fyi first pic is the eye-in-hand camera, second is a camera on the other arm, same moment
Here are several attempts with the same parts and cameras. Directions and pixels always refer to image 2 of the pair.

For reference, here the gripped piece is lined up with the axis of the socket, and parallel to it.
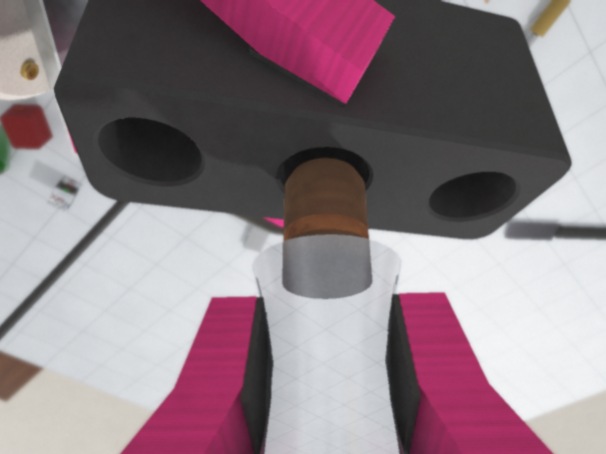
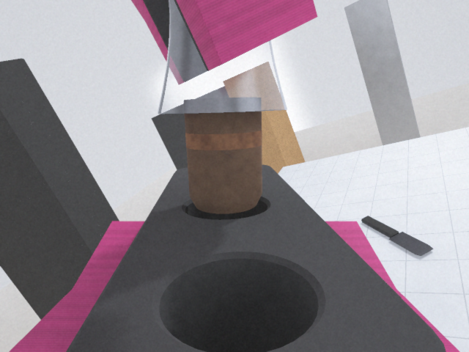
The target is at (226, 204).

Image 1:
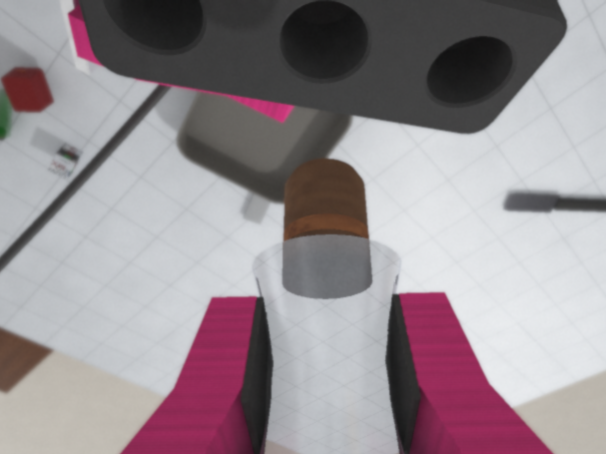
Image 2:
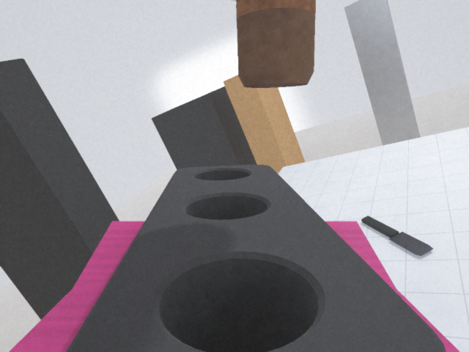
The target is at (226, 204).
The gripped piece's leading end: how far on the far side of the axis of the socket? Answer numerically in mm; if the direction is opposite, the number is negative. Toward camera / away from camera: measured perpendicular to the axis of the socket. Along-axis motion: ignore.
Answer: 4.6
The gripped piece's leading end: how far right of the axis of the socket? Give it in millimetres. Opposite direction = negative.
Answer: 13.3
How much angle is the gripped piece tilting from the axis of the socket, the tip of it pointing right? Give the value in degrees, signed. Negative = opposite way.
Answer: 0
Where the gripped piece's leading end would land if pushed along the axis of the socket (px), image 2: (275, 198)
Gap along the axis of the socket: 29.8 mm

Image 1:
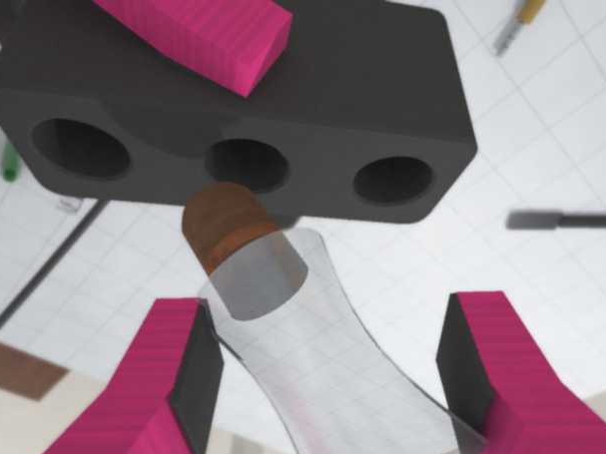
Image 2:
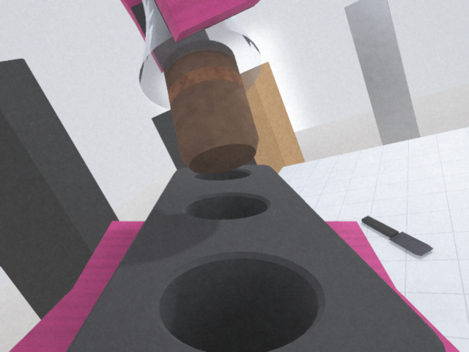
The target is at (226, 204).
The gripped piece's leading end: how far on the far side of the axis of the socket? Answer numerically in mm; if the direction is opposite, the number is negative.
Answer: -6.7
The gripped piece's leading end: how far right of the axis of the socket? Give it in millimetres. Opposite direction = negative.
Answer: -0.4
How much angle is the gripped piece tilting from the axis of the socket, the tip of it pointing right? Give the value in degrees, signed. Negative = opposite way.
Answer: 11
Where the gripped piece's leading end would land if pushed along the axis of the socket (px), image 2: (224, 212)
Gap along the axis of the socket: 12.8 mm
